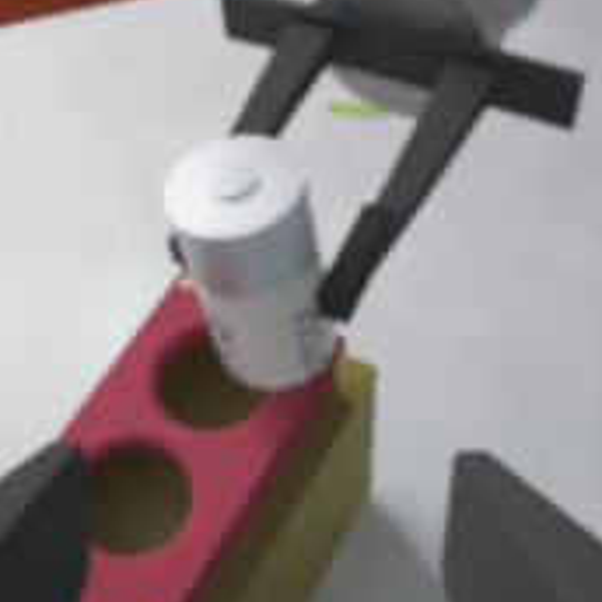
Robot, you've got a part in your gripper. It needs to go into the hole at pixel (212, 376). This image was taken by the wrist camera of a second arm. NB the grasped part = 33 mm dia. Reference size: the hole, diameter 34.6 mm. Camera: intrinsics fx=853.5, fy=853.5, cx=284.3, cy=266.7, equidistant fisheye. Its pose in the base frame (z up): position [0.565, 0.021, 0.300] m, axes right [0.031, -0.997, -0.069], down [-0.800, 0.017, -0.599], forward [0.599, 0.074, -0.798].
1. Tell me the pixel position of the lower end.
[278, 339]

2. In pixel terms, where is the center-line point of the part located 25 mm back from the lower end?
[262, 283]

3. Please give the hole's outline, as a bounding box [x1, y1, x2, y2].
[155, 327, 270, 429]

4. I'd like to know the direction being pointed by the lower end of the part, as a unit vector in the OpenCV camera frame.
[0.16, 0.65, 0.75]

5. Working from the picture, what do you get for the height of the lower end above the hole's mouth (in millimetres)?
13.4

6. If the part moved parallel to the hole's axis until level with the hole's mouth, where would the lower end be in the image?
[281, 363]

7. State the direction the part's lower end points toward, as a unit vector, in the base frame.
[-0.07, -0.10, -0.99]

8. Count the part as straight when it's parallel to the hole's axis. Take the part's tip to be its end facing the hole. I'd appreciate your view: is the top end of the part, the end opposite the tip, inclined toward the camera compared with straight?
No

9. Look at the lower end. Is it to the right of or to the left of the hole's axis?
Right

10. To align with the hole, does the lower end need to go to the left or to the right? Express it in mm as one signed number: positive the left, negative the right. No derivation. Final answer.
20.7

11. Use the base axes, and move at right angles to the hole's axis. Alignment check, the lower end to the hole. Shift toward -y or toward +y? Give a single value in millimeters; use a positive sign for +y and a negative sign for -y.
20.3

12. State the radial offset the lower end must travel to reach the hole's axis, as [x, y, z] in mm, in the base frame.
[-4.3, 20.3, 0.0]

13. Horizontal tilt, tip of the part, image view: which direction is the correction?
Left

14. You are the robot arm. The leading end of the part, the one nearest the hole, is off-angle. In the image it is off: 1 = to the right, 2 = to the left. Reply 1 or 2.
1

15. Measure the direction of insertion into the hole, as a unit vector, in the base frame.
[0.00, 0.00, -1.00]
